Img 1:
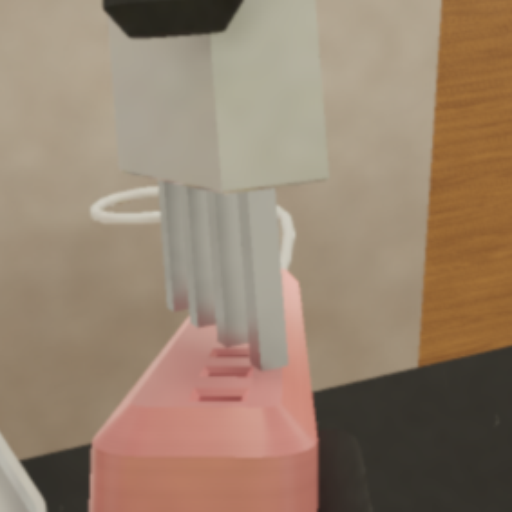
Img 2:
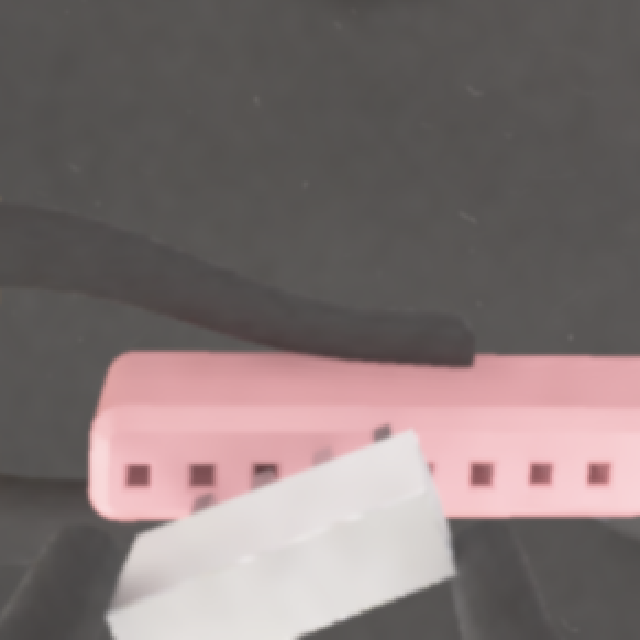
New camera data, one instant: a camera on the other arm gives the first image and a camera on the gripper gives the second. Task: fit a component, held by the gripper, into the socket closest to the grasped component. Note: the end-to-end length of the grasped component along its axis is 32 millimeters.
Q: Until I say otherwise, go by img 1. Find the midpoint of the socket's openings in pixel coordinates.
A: (230, 361)

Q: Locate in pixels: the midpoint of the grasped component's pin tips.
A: (219, 332)

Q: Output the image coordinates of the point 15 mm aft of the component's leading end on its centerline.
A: (207, 172)

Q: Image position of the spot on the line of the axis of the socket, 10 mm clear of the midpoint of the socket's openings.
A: (232, 241)

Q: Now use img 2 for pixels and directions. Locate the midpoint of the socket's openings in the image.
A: (234, 477)

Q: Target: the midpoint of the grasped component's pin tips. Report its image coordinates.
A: (295, 469)

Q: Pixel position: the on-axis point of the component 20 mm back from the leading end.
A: (288, 538)

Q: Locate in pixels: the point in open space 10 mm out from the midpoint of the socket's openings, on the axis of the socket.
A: (234, 516)

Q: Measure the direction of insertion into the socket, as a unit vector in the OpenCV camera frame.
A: [-0.12, -0.12, 0.98]

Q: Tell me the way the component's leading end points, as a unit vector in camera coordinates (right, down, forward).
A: [-0.02, -0.03, 1.00]

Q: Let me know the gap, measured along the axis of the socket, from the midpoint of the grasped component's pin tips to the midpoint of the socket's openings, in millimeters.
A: 1.2

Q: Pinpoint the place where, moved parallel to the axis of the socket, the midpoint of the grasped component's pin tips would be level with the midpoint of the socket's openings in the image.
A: (295, 465)

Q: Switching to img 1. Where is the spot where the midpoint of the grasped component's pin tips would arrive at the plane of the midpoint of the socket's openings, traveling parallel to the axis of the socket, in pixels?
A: (219, 345)

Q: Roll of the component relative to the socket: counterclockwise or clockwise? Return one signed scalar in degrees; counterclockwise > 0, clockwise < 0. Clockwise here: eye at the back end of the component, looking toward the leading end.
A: 24

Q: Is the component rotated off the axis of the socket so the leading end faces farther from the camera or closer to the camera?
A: Farther

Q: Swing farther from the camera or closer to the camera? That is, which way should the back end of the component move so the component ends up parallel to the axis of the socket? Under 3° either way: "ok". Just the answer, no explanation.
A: Farther

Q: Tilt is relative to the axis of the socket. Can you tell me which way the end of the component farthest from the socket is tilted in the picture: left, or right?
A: Left

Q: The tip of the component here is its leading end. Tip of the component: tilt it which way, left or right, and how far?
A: 5° to the left

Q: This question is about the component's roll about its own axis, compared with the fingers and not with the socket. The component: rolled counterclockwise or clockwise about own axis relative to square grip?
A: Counterclockwise

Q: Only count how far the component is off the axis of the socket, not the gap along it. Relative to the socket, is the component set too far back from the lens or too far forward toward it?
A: Too far back from the lens, 7.8 mm.

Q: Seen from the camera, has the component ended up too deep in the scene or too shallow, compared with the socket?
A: Too deep

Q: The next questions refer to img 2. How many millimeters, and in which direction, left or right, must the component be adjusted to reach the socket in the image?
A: 7.8 mm, left

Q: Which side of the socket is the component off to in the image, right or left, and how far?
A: Right, 7.8 mm

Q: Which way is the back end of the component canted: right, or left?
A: It's canted left.

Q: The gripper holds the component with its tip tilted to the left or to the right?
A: The tip is tilted to the right.
